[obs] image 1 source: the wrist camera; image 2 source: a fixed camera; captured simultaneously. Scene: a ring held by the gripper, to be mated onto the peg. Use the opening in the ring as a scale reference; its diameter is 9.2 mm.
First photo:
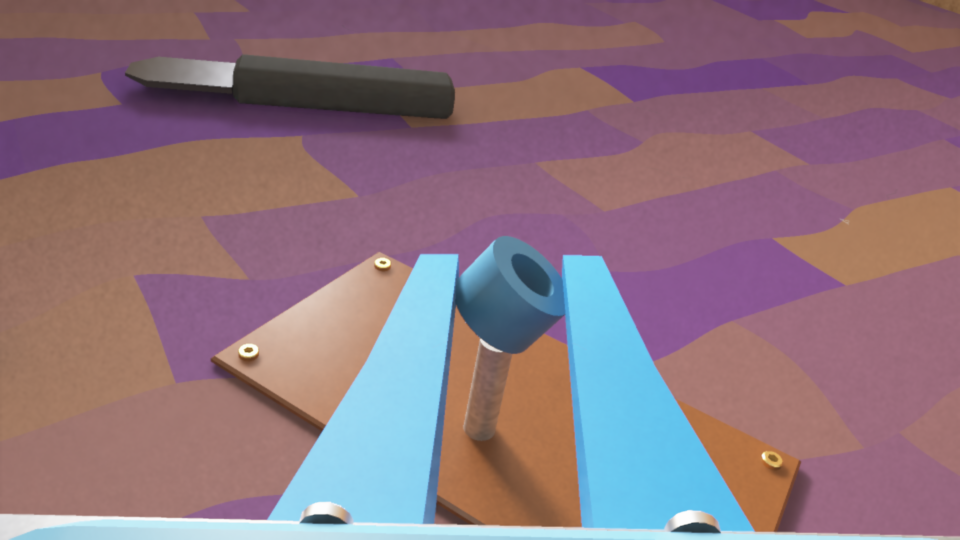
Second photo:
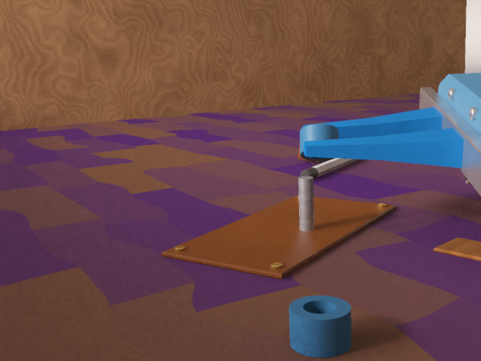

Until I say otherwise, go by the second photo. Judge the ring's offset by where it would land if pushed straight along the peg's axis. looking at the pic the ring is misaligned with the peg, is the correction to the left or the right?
to the left

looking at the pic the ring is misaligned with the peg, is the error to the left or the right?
to the right

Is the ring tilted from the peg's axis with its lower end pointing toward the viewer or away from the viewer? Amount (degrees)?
toward, 29.8°

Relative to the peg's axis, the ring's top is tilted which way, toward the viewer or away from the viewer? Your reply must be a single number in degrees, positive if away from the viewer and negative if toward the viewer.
29.8

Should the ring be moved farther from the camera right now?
Yes

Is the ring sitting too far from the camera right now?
No
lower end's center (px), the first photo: x=491, y=314
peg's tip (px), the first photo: x=497, y=340
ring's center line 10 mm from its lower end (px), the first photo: x=529, y=278
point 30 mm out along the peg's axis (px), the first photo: x=526, y=200
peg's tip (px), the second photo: x=305, y=177
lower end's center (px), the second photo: x=319, y=154
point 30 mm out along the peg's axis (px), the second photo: x=304, y=109
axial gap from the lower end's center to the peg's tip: 10.3 mm
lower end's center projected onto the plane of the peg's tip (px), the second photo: x=320, y=178
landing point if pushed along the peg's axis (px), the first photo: x=482, y=359
